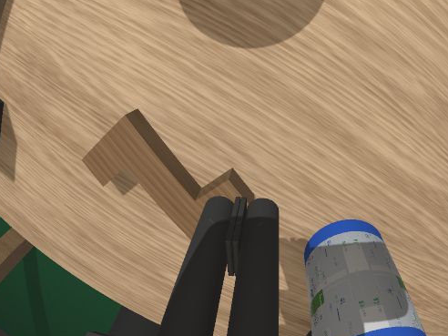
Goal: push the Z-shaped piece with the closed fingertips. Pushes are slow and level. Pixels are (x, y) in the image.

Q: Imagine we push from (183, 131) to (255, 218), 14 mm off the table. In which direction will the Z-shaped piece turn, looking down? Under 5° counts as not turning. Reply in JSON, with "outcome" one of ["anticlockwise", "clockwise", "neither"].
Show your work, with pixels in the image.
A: In the image, it goes mostly down.
The center of mass is at (164, 177). Projected to the push's height, it's at (161, 181).
The push's line passes right of the center of mass.
Pushing down, right of the center of mass, turns it clockwise.
Answer: {"outcome": "clockwise"}
